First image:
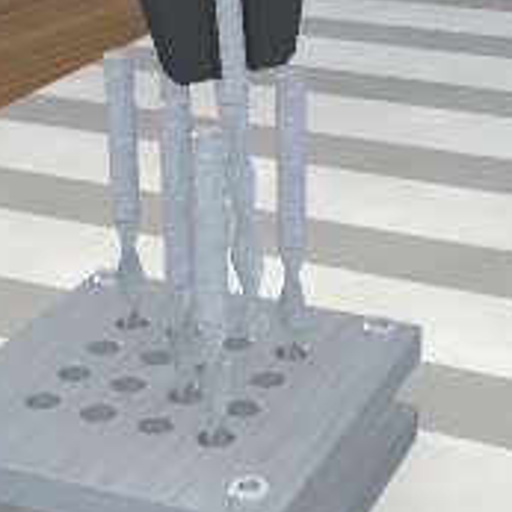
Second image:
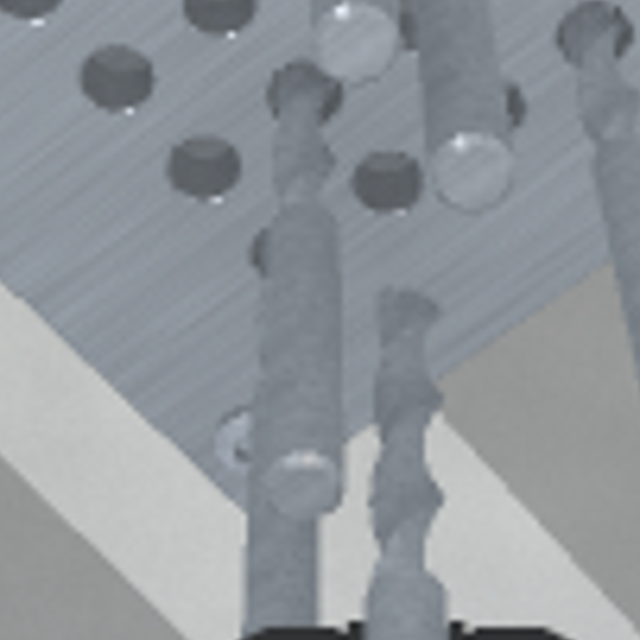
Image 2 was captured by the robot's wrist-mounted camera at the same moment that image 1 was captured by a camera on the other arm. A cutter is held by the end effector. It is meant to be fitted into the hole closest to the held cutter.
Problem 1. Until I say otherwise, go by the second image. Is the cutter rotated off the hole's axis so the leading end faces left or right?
Right

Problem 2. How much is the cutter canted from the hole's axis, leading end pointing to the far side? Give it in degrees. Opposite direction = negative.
5

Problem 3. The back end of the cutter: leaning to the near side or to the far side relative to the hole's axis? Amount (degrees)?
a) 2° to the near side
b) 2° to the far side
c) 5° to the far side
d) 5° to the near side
d

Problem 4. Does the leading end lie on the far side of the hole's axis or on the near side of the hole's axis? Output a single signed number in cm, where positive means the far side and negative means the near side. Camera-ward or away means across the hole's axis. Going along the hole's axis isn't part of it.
0.19

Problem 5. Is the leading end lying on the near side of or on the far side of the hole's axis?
Far side
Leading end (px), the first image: (253, 330)
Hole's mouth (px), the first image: (242, 407)
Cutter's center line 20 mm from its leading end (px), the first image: (241, 200)
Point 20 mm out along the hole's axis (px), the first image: (240, 286)
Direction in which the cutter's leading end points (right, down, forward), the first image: [0.09, 0.92, 0.37]
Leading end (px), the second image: (409, 303)
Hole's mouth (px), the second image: (387, 184)
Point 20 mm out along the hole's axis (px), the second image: (396, 334)
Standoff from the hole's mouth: 1.34 cm
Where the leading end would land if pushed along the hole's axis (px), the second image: (402, 205)
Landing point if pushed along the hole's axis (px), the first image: (254, 410)
